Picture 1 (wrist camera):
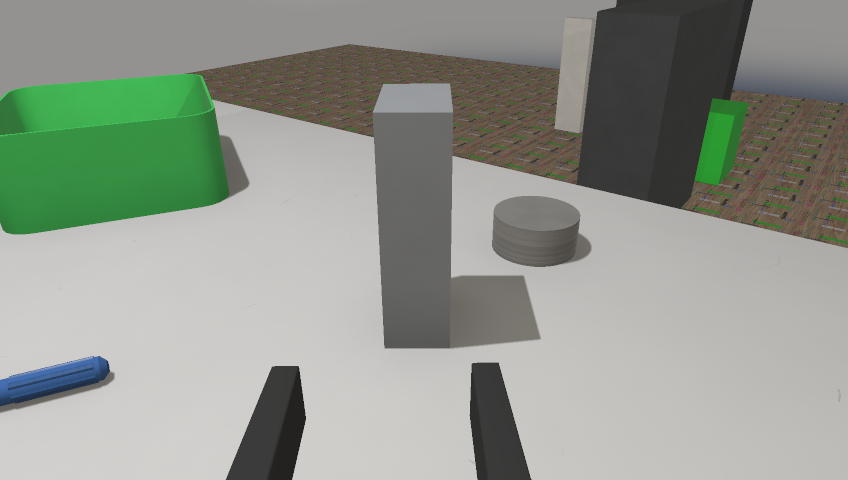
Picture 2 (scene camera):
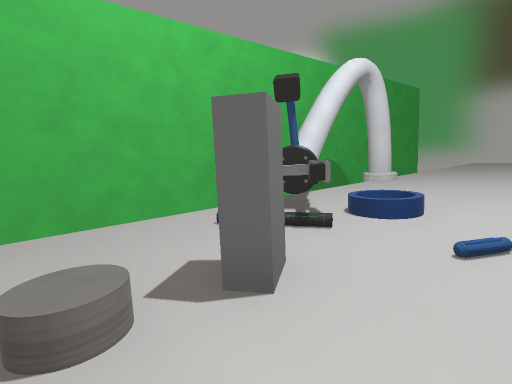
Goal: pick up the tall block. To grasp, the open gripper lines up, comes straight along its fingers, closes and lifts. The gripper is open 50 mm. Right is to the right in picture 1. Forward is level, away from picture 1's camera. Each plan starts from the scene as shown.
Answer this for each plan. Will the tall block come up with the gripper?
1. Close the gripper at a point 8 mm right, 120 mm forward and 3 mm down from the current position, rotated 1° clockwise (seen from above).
Yes
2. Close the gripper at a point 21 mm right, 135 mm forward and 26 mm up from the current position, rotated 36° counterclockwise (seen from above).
No
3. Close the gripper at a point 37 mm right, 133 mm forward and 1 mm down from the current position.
No
